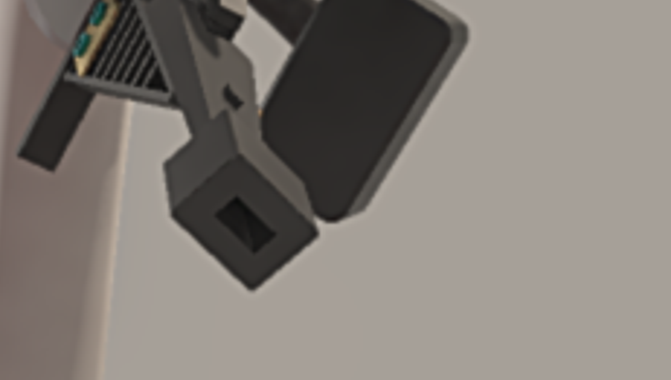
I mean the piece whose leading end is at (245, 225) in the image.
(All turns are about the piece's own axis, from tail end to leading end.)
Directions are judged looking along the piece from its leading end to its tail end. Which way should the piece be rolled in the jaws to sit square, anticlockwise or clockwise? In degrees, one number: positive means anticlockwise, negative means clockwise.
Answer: 18
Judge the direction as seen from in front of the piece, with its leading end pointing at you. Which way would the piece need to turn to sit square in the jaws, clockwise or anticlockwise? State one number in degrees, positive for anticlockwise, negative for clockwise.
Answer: 18
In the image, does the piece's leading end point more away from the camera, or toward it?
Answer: toward
